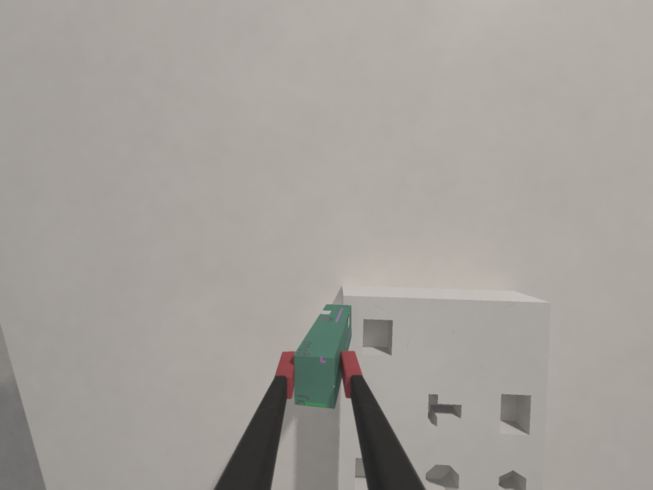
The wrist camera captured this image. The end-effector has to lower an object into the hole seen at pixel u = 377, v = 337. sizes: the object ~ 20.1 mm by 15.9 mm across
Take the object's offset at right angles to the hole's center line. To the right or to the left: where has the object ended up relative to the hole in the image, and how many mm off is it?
To the left, 21 mm

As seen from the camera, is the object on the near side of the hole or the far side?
near

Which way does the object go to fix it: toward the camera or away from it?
Away from the camera, 17 mm.

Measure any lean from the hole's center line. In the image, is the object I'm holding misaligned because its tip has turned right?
Yes
